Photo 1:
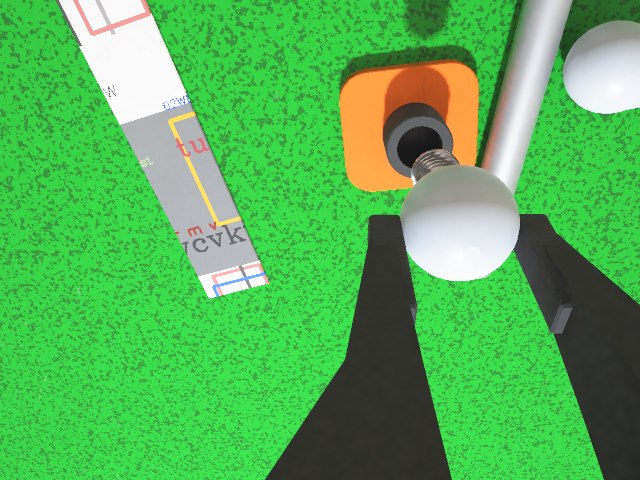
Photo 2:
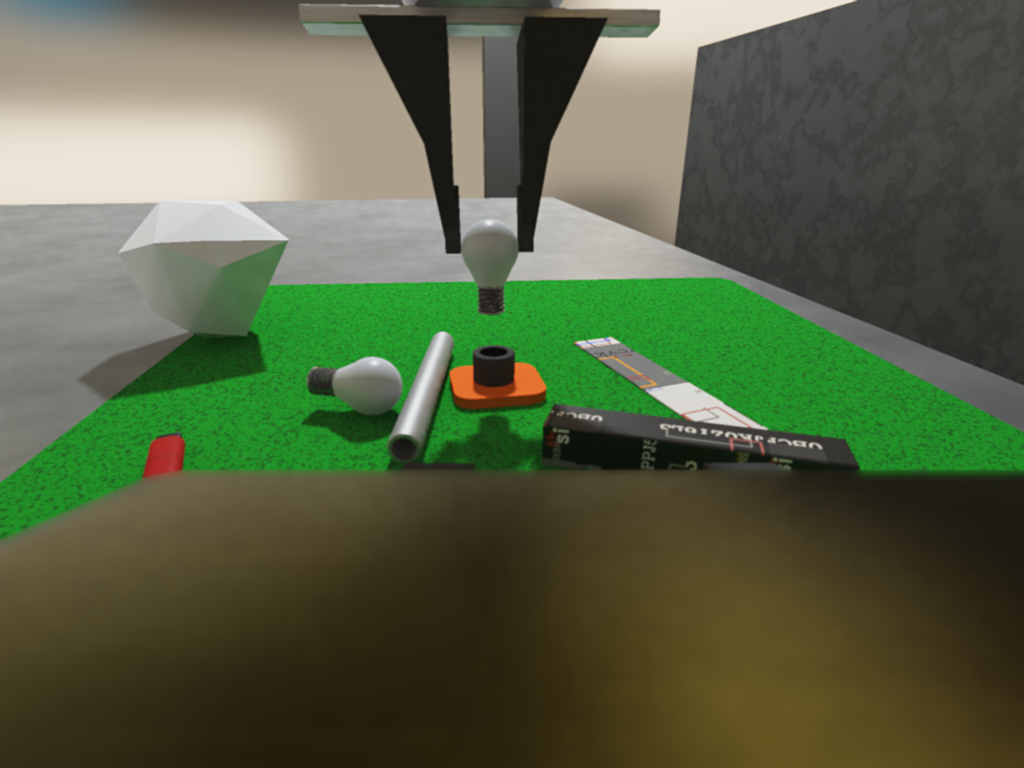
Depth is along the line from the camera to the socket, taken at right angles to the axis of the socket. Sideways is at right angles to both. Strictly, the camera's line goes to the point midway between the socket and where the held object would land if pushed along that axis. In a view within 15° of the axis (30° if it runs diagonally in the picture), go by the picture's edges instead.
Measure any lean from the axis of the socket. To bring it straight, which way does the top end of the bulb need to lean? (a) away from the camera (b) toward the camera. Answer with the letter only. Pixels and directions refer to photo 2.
b

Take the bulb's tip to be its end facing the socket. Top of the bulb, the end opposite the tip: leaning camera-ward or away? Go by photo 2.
Away

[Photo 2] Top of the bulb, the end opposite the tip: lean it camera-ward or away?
Camera-ward

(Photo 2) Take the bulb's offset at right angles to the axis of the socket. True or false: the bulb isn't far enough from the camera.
True

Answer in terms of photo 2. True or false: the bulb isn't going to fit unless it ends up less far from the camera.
False

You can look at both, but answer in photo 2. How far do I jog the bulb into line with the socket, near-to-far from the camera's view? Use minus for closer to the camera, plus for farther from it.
+1 mm

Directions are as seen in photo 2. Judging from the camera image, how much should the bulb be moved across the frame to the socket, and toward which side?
1 mm toward the right

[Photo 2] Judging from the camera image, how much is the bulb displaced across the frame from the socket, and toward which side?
1 mm toward the left
